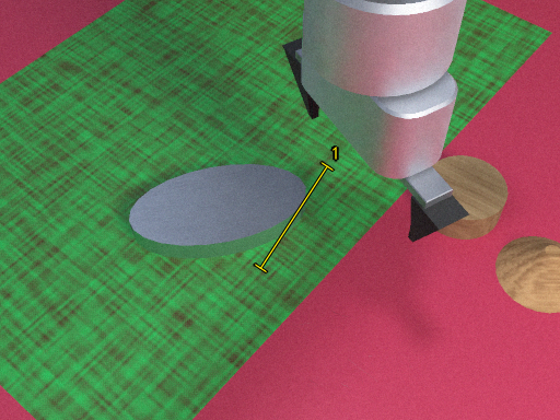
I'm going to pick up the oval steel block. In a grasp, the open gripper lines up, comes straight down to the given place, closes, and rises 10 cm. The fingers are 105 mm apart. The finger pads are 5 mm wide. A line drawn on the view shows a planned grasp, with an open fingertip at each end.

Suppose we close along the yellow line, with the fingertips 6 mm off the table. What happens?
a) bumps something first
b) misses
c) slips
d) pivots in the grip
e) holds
c
